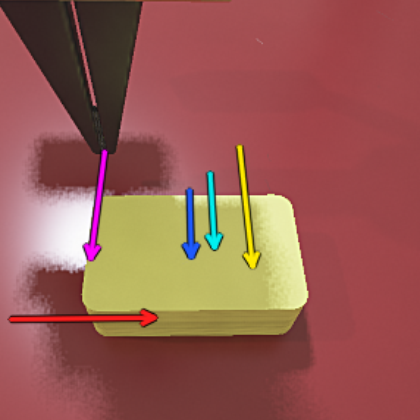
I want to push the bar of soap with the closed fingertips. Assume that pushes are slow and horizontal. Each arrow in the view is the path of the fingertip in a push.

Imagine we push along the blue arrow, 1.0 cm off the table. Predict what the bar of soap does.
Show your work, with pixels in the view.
The push goes from (189, 190) to (191, 256).
In the view, it goes mostly down.
The center of mass is at (193, 264).
The push's line passes through the center of mass.
Pushing down, through the center of mass, slides it with almost no turn.
Answer: It slides along with almost no turn.
